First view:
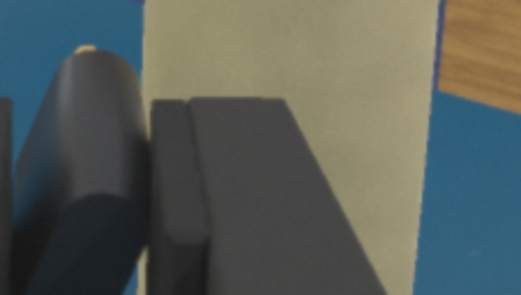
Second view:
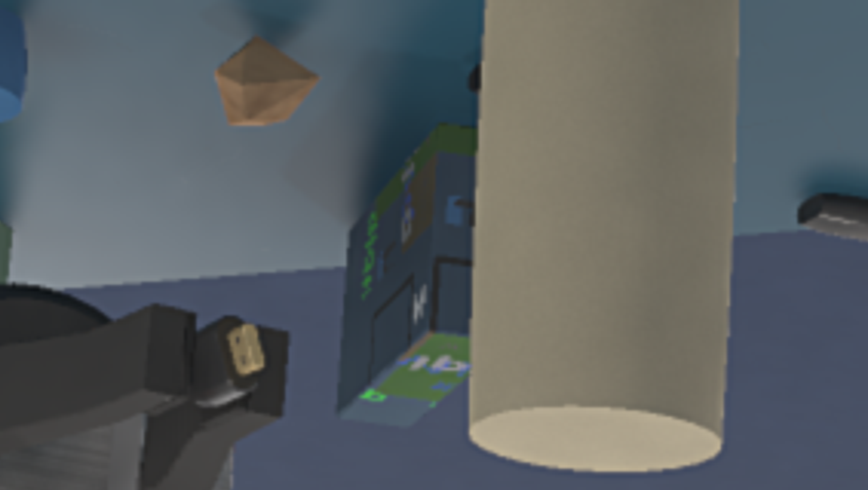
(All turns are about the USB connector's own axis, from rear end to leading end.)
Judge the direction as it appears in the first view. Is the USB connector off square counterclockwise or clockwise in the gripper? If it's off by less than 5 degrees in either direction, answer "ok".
Clockwise
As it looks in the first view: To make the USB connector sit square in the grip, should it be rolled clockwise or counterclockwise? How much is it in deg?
Counterclockwise, 21 degrees
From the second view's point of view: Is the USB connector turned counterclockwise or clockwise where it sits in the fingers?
Counterclockwise
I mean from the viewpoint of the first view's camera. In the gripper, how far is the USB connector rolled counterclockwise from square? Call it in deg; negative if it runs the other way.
-21
